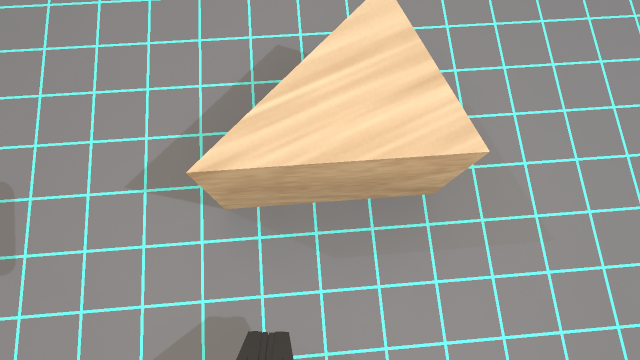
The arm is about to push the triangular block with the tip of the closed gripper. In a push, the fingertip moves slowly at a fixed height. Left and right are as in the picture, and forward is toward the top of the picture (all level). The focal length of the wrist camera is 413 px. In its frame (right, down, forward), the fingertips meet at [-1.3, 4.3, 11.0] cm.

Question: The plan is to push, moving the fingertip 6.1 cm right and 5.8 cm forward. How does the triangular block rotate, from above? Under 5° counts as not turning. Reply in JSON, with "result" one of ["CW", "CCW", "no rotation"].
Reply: {"result": "CCW"}

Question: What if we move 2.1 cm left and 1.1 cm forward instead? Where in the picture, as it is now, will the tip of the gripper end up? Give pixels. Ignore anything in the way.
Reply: [193, 301]

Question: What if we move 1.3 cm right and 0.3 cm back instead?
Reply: [316, 356]

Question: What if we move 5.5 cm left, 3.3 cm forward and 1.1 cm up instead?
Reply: [53, 210]

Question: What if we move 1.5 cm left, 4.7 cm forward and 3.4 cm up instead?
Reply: [188, 130]
